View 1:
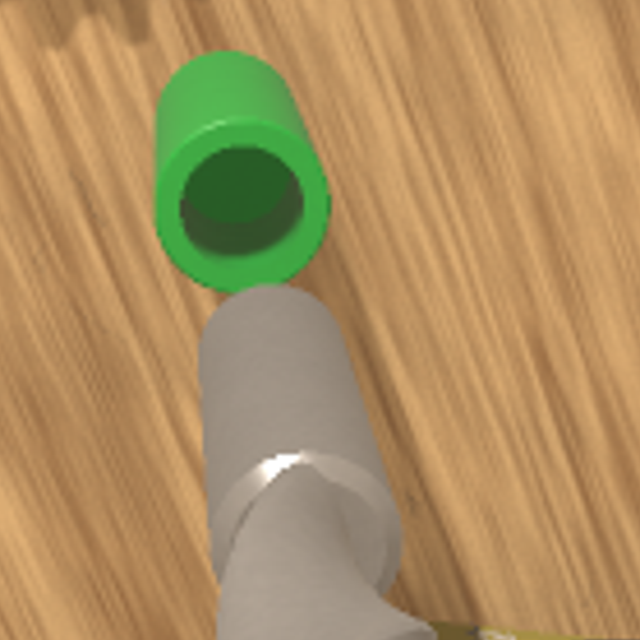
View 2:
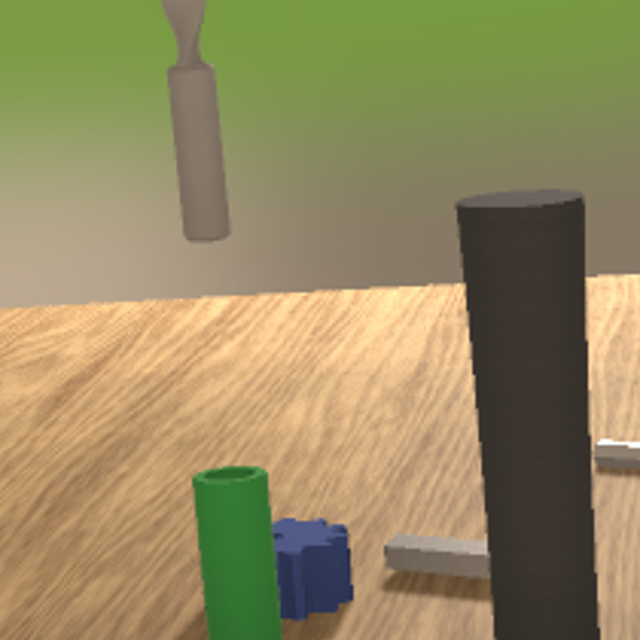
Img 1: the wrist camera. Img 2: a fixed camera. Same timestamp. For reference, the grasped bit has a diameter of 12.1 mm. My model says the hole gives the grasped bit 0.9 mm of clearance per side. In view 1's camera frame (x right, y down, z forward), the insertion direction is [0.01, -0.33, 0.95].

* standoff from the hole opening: 62 mm
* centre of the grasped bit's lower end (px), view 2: [207, 239]
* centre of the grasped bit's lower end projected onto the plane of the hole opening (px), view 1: [242, 201]
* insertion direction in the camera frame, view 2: [0.07, 0.95, 0.29]
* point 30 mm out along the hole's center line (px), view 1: [253, 271]
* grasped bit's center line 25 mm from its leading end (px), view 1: [288, 451]
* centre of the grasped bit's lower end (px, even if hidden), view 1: [270, 352]
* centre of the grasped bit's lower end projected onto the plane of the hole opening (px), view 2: [230, 473]
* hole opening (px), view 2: [229, 474]
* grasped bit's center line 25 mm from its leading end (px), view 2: [197, 141]

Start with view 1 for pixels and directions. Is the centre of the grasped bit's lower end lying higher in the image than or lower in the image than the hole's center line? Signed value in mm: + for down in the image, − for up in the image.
-1
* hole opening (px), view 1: [242, 208]
